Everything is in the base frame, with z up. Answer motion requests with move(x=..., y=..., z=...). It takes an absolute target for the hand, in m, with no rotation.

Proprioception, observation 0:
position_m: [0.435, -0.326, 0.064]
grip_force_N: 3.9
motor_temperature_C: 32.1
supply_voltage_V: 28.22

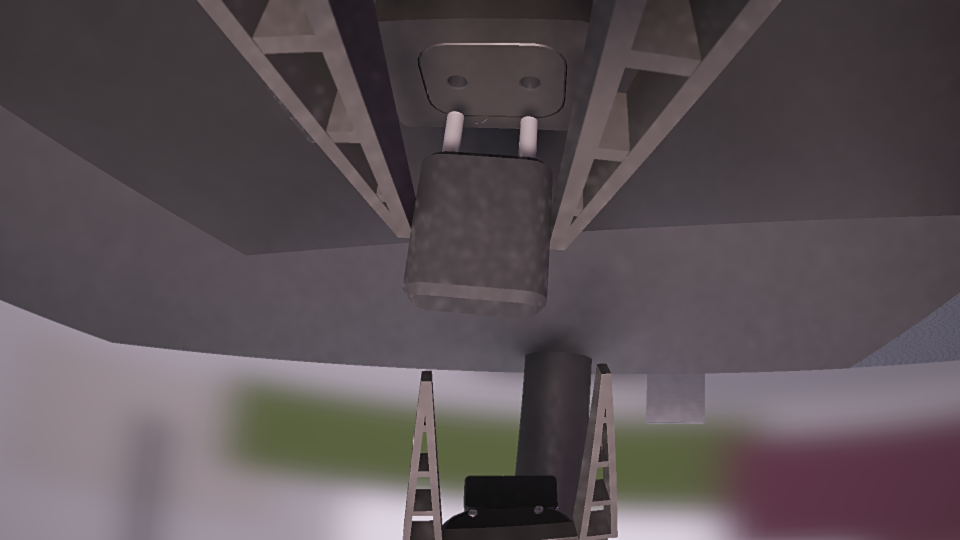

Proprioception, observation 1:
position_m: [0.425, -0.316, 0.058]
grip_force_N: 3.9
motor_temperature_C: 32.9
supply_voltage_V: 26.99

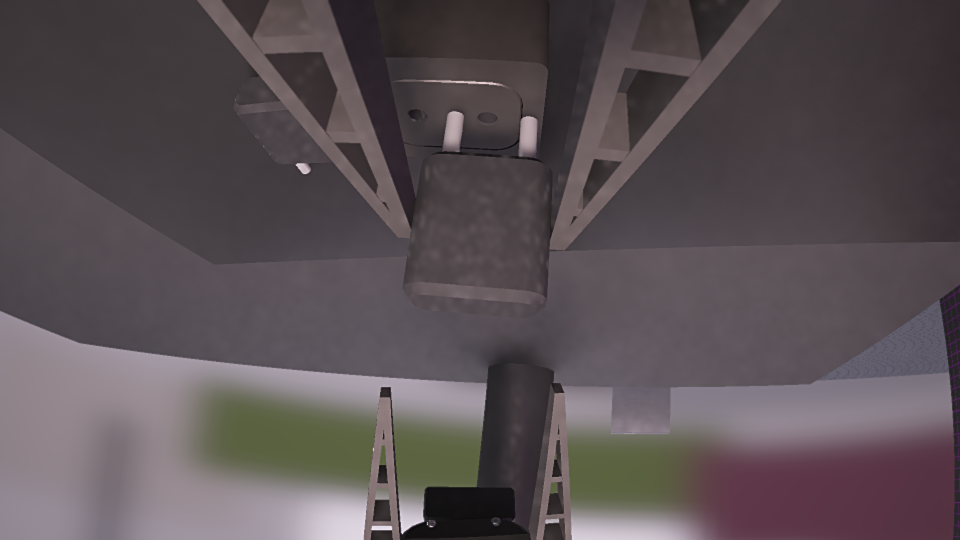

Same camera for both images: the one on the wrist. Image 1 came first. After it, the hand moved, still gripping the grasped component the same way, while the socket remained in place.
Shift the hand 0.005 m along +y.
move(x=0.425, y=-0.311, z=0.058)
